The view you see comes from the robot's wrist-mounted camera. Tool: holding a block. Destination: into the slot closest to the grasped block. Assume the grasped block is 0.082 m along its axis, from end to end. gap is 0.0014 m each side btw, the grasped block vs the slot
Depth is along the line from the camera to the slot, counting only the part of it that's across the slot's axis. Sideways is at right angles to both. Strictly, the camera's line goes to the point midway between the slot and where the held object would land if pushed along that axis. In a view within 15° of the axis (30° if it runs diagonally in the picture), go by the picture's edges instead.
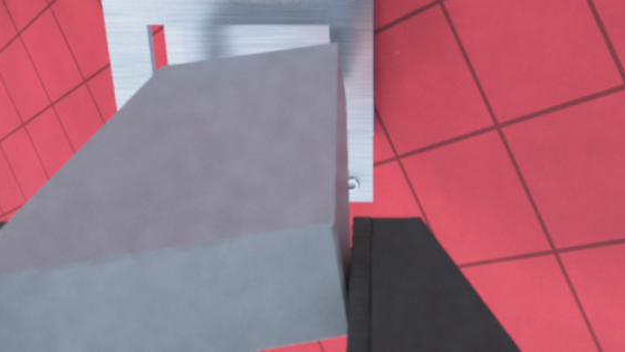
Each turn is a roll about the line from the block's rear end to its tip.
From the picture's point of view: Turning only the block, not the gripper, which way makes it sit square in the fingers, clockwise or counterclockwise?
Clockwise
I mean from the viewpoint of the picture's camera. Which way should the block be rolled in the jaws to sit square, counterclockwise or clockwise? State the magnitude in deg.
7° clockwise
